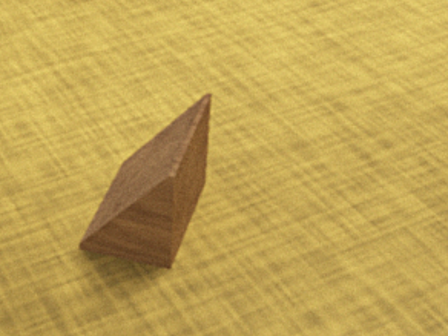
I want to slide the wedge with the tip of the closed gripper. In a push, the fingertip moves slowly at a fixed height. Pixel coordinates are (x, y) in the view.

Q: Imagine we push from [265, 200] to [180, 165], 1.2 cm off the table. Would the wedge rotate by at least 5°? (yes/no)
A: yes
